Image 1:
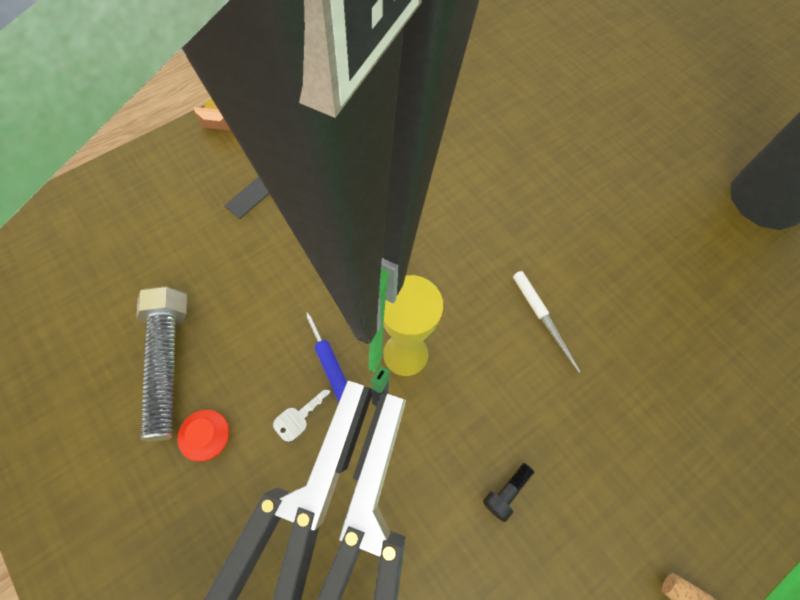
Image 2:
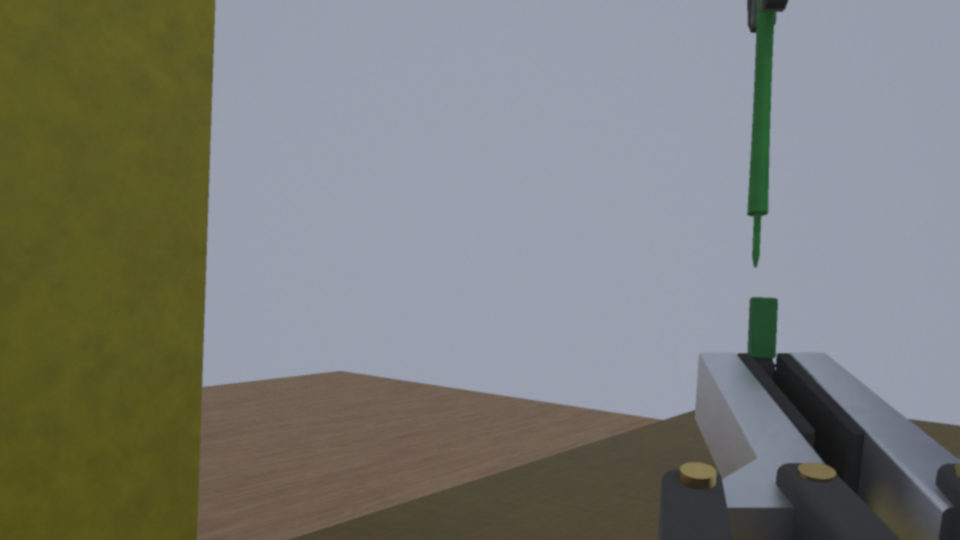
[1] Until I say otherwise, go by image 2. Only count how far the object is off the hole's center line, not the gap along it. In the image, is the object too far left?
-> Yes
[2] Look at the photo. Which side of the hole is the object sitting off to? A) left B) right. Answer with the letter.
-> A
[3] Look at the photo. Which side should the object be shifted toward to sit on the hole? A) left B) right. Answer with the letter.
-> B
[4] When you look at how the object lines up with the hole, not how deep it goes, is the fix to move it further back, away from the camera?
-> Yes
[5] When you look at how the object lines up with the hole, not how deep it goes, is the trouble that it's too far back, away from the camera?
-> No
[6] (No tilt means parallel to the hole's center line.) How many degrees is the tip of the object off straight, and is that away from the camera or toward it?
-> 2°, toward the camera
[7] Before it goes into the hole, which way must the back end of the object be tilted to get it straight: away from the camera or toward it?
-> The back end must be tilted 2° toward the camera.
